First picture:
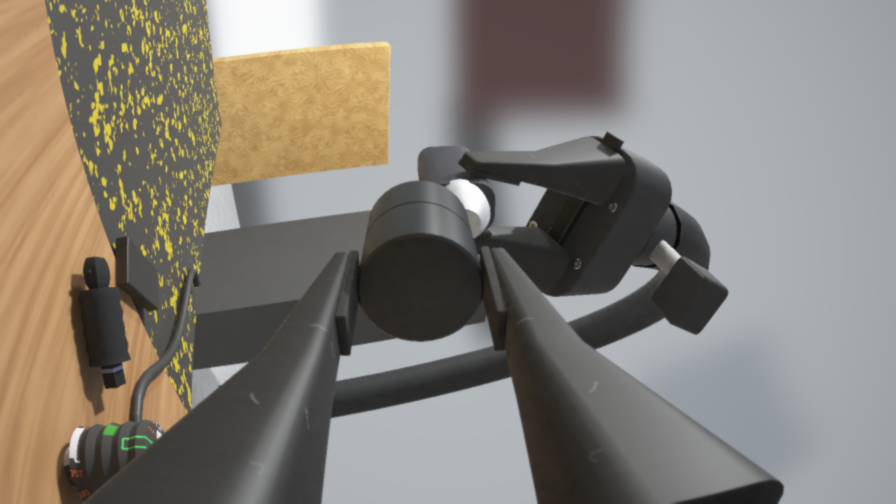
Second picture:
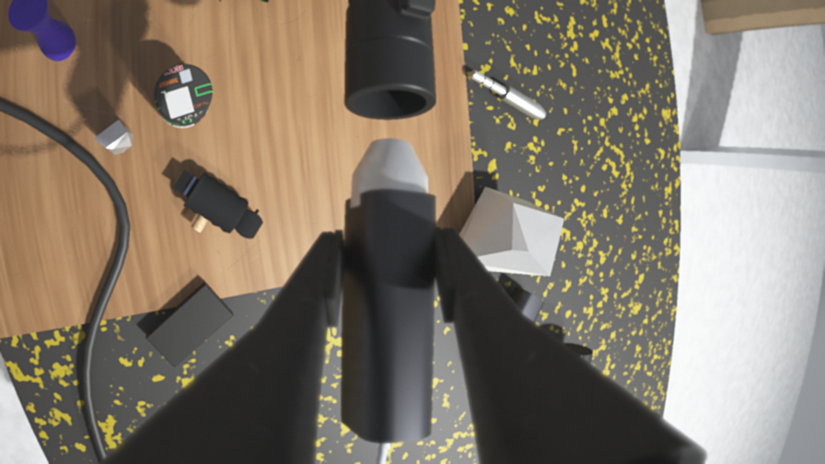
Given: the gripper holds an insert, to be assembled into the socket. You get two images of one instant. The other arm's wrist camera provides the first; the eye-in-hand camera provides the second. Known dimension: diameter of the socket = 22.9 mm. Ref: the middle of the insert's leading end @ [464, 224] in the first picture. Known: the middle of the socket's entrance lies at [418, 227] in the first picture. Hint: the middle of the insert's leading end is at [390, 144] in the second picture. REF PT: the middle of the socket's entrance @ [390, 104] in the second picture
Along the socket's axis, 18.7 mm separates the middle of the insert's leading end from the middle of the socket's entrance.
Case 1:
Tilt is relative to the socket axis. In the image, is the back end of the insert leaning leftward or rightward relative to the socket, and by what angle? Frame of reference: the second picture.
Leftward, 3°

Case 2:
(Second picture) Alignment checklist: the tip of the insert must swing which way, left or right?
left

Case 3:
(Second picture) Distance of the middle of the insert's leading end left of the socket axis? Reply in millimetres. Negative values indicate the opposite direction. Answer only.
0.2

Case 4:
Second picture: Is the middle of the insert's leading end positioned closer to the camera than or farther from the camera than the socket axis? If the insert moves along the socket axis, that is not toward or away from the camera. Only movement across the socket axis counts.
closer

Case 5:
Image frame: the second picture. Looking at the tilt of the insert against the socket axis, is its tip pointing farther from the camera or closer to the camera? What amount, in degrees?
0 deg

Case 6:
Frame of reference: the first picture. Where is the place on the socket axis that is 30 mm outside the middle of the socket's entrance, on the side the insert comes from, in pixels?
[417, 191]

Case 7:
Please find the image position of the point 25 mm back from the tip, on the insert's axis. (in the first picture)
[456, 199]

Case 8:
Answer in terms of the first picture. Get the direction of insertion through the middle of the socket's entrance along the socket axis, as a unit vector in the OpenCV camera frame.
[0.06, 0.46, -0.89]

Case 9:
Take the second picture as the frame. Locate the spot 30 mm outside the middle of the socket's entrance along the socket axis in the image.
[392, 197]

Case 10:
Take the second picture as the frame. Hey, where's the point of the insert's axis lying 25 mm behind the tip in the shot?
[388, 237]

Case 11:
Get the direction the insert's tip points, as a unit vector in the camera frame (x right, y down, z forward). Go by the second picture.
[0.02, -0.99, 0.11]

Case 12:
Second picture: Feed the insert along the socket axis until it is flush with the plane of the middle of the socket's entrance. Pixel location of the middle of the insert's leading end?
[389, 81]

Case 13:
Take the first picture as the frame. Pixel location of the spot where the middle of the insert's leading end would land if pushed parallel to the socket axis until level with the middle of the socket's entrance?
[470, 250]
